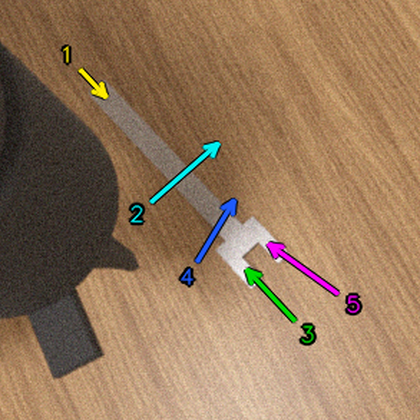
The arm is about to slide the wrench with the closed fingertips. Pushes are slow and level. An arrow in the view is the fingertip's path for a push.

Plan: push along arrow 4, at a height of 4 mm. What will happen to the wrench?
It slides, and turns counterclockwise by about 15° (seen from above).
